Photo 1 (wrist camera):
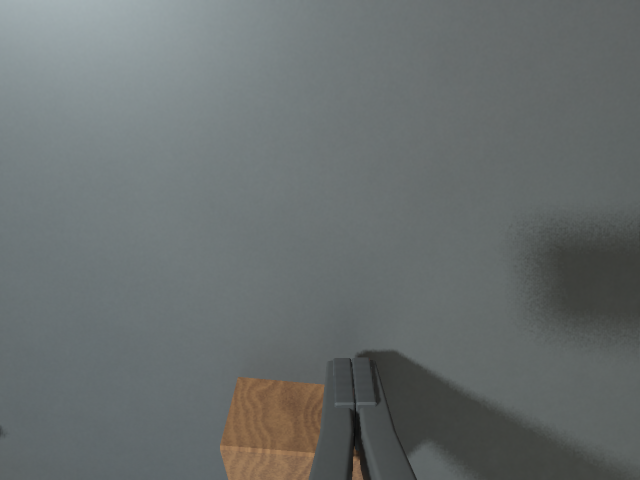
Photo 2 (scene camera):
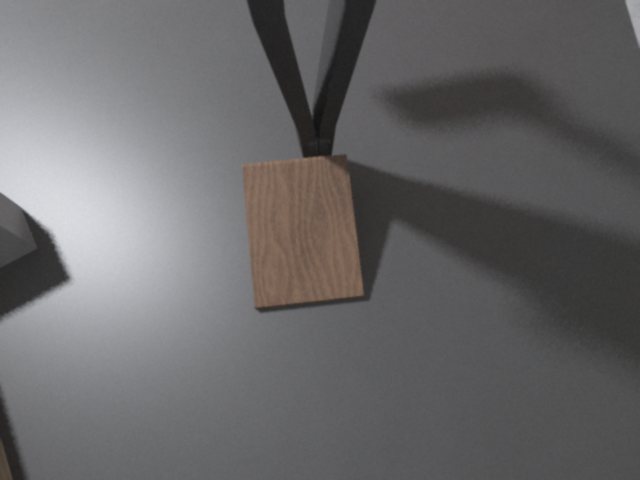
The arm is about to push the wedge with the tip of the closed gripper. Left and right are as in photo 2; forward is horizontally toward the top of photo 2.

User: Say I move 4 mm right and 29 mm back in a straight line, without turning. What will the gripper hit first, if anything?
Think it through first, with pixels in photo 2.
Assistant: Path of the gripper's tip: (314, 150) to (322, 194)
Height above the table: 13 mm to 13 mm
After 6 mm, a finger hits the wedge at (311, 157).
Answer: The wedge
